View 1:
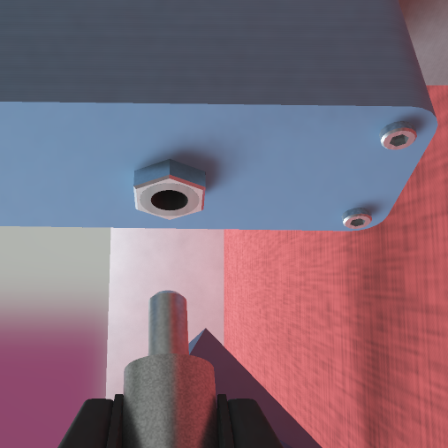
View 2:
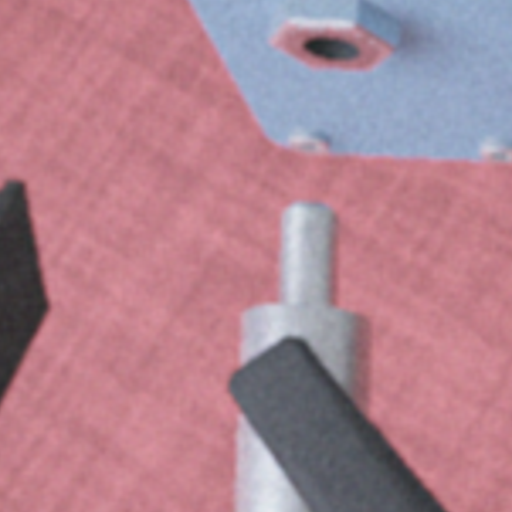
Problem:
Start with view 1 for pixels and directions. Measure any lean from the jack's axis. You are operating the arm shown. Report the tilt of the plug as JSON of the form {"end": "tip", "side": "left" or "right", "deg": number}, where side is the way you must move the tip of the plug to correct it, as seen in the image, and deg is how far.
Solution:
{"end": "tip", "side": "right", "deg": 2}
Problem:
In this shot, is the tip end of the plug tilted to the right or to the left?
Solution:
It's tilted to the left.
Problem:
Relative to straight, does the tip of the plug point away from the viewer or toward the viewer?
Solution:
away
